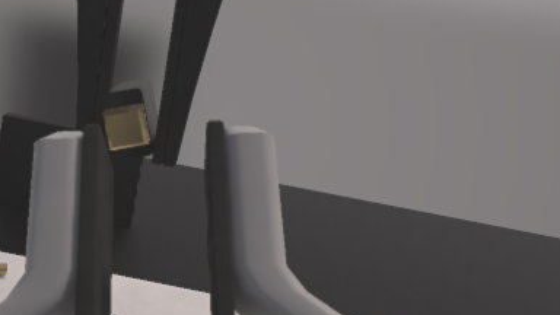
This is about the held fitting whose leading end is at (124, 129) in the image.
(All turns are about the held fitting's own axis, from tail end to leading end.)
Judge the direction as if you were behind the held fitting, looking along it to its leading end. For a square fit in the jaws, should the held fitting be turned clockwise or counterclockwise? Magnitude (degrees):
counterclockwise, 19°

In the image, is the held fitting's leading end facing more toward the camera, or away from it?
toward

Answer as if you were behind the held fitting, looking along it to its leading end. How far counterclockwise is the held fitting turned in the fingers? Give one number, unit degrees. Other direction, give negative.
-19

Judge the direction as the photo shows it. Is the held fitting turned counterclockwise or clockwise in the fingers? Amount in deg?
counterclockwise, 19°
